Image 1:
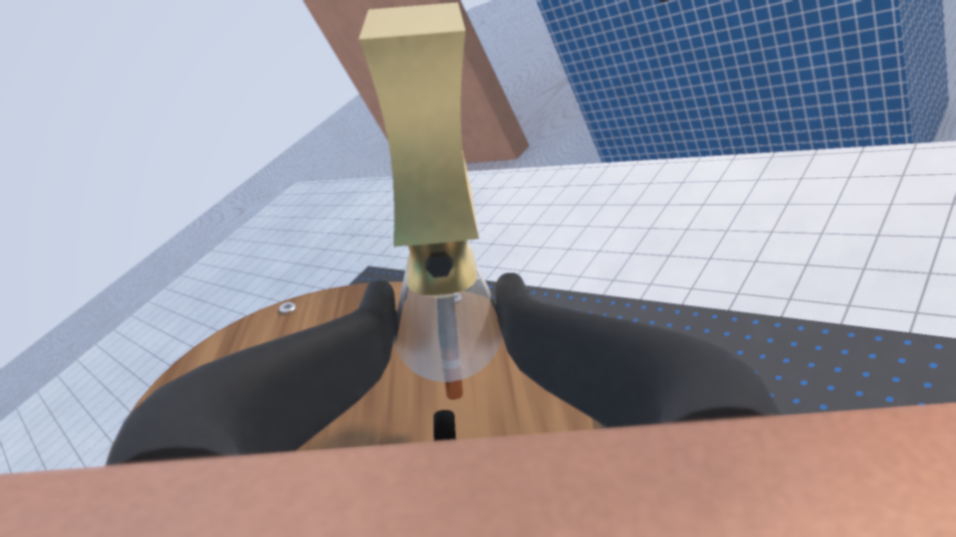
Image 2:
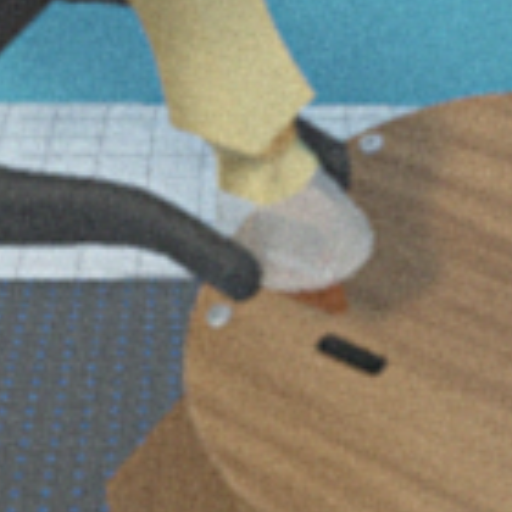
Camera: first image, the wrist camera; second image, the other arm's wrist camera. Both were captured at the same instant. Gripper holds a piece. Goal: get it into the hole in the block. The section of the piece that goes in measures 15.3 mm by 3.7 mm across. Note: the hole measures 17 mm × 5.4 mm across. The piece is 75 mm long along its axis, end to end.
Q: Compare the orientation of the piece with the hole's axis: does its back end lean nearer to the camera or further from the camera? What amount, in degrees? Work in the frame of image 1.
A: 3° nearer

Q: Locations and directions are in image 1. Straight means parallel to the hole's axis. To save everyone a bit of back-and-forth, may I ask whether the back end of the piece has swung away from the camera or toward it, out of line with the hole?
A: Toward

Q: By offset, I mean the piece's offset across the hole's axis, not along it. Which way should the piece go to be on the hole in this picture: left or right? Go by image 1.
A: left

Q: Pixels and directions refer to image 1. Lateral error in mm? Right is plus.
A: 2.9 mm
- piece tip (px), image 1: [453, 375]
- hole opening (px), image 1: [444, 435]
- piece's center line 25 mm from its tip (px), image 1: [443, 284]
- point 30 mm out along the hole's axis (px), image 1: [437, 334]
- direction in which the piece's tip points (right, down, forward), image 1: [0.06, 0.82, 0.57]
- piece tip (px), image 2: [315, 299]
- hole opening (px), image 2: [351, 354]
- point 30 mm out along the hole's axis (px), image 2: [308, 244]
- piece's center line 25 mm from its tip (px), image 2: [272, 191]
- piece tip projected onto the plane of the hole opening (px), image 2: [341, 364]
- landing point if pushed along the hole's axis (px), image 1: [456, 434]
